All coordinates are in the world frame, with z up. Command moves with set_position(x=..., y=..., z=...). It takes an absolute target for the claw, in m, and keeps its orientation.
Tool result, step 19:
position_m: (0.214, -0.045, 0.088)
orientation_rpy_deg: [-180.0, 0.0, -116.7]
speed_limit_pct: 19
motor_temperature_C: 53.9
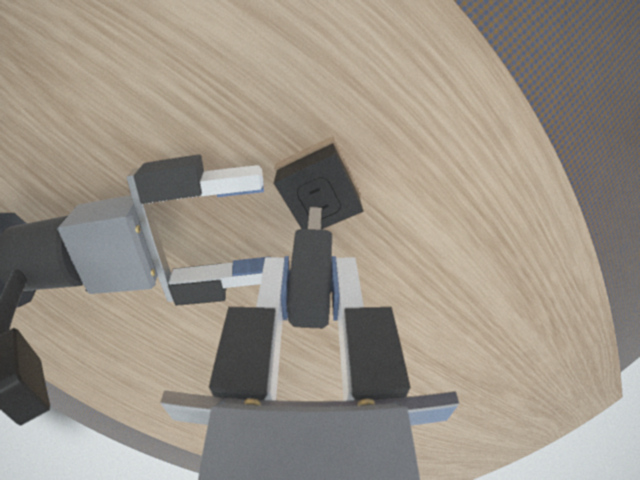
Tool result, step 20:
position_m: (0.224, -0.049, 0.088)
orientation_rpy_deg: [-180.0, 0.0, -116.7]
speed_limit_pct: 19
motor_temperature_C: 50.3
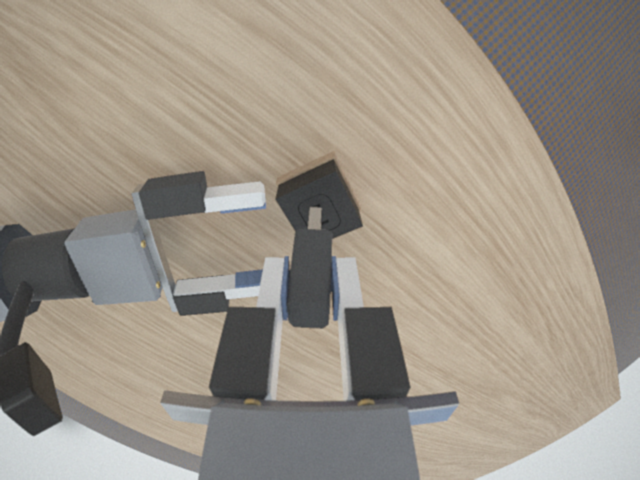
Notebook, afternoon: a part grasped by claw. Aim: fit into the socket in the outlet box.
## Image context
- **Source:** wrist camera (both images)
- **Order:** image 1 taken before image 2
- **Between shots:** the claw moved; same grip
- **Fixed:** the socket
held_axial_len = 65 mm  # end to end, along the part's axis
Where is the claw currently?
(0.224, -0.049, 0.088)

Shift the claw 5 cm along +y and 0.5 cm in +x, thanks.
set_position(x=0.229, y=0.001, z=0.088)

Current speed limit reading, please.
19%
